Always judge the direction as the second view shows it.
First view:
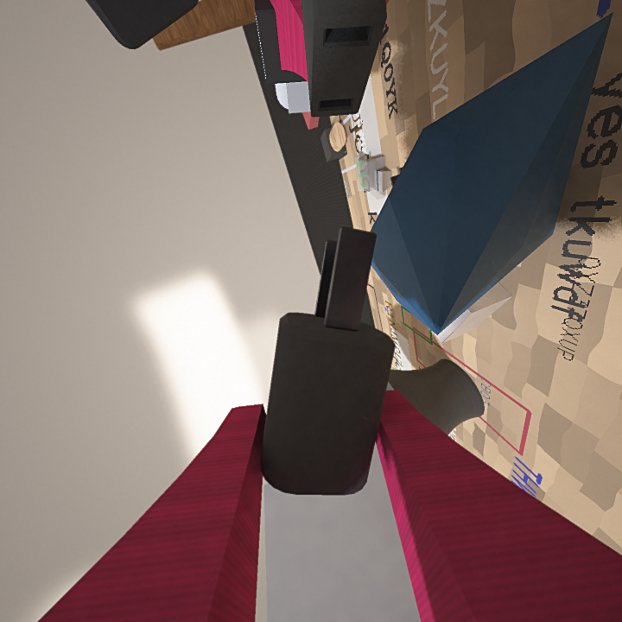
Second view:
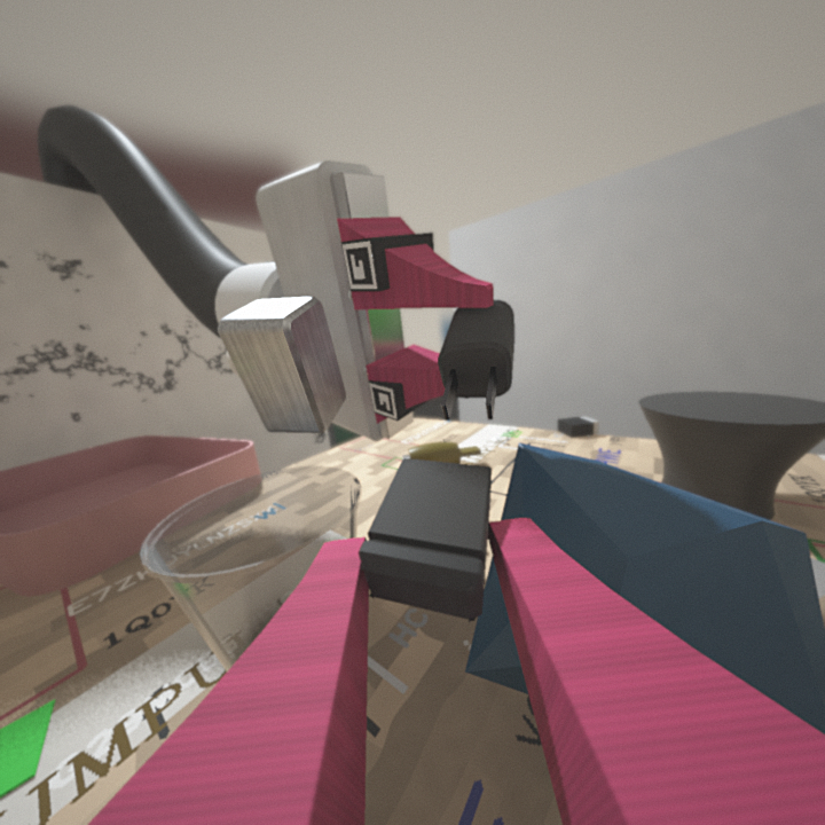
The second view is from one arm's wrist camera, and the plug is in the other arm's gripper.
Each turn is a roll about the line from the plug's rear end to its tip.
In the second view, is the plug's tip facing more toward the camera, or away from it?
Toward
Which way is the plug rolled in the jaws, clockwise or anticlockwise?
Anticlockwise
